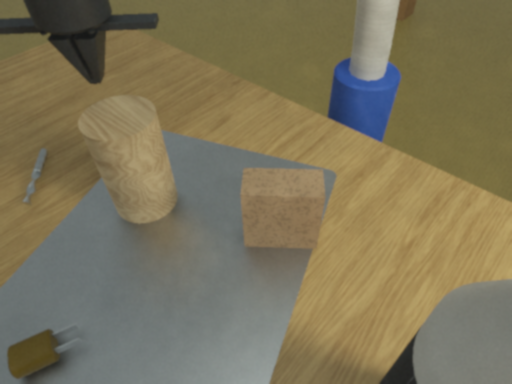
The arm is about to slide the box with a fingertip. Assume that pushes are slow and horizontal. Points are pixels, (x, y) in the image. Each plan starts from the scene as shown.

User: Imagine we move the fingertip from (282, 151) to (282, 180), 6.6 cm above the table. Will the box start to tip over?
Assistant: Yes

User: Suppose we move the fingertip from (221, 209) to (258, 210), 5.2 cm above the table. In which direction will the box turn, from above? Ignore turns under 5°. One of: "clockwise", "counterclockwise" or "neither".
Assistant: counterclockwise
